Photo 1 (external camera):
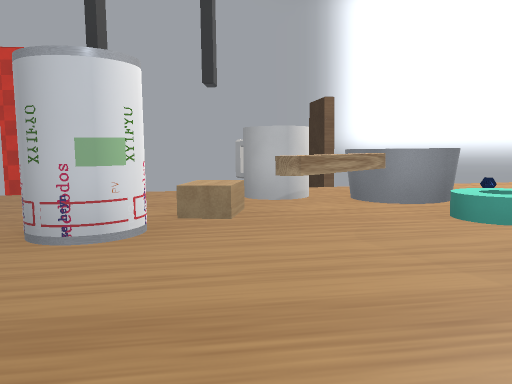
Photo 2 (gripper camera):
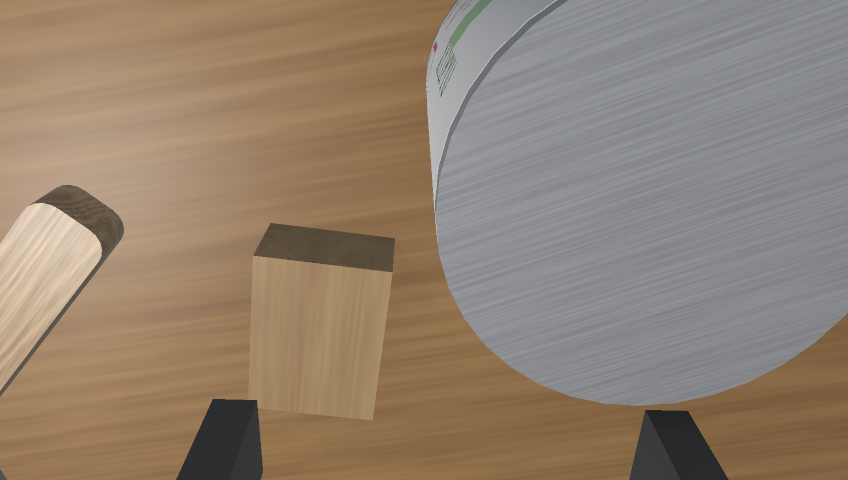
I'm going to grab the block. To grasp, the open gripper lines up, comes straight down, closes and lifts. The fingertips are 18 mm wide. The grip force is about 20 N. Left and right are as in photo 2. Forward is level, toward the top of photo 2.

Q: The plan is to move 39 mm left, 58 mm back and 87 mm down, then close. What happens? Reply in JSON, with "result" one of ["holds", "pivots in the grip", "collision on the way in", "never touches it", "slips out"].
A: {"result": "holds"}

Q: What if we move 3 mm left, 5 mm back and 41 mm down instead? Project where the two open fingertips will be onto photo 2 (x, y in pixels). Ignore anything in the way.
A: (288, 339) and (574, 347)

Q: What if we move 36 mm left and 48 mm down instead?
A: (167, 310) and (449, 318)
